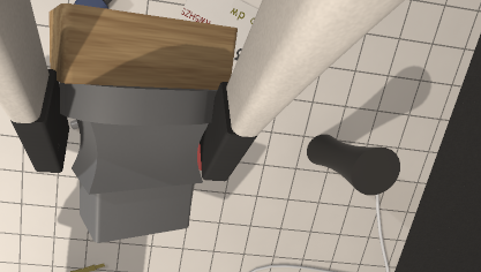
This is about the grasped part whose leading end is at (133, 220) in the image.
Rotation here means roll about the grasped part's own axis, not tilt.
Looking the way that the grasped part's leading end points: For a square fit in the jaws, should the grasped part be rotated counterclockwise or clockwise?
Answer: Clockwise
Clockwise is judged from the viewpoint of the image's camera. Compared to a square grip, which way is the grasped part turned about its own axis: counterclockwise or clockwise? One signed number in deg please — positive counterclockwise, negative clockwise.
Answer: 21.8
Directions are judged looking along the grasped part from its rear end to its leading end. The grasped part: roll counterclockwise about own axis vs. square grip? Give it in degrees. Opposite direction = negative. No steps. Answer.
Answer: 21.8
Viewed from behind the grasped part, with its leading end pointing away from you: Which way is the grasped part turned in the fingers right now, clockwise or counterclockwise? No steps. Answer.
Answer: Counterclockwise
